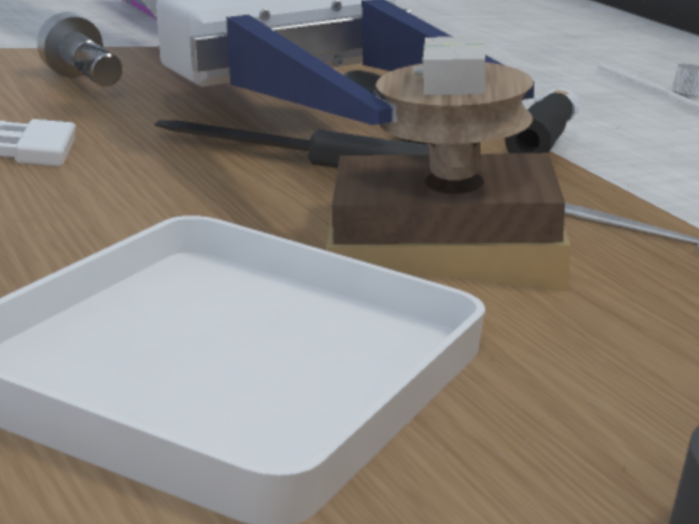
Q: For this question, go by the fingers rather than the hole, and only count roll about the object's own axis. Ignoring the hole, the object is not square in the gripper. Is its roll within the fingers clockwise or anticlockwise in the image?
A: Clockwise
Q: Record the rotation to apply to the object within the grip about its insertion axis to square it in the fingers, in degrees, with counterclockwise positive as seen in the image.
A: +31.7°
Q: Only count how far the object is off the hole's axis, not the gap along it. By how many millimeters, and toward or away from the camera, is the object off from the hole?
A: 5 mm toward the camera.
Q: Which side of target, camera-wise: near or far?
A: Near.
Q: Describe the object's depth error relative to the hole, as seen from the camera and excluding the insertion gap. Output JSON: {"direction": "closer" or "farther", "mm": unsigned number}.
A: {"direction": "closer", "mm": 5}
